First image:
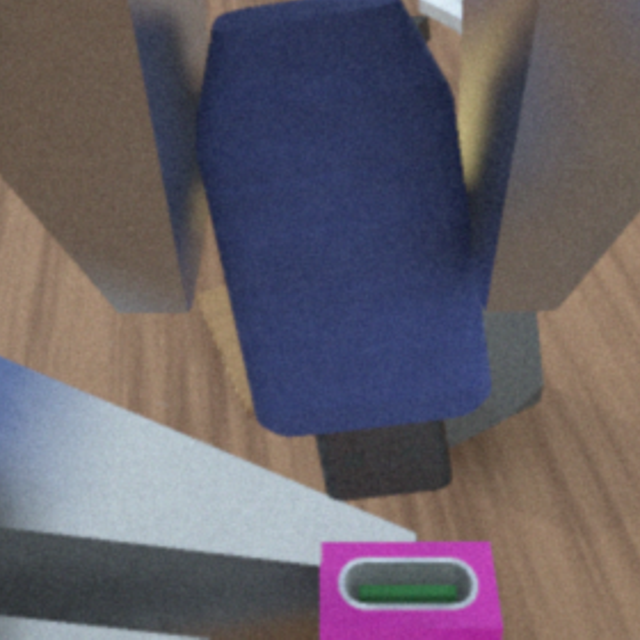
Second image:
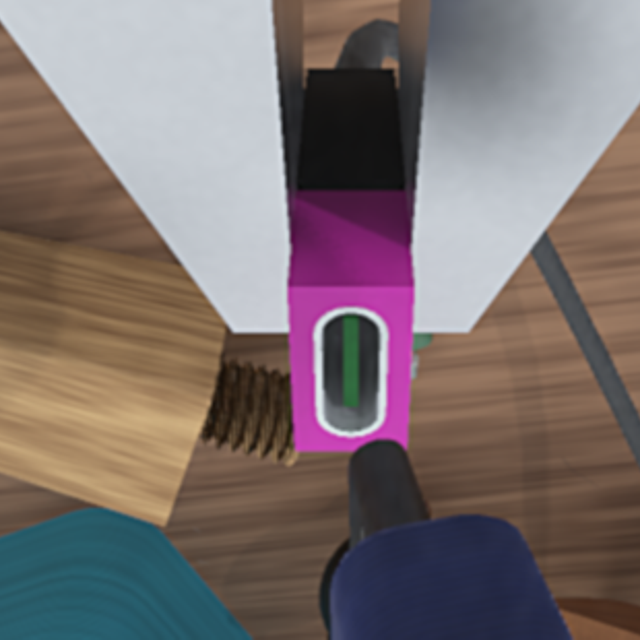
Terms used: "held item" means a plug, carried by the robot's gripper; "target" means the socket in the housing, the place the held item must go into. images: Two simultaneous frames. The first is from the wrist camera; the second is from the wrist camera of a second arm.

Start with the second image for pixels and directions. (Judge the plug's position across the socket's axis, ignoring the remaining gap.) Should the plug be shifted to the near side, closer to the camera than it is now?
No
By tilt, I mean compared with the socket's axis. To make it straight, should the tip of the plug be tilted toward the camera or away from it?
The tip should be tilted 8.8° toward the camera.
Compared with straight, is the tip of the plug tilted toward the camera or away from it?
The tip is tilted 8.8° away from the camera.
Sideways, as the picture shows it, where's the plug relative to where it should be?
Too far right
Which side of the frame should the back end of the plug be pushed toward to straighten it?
Left
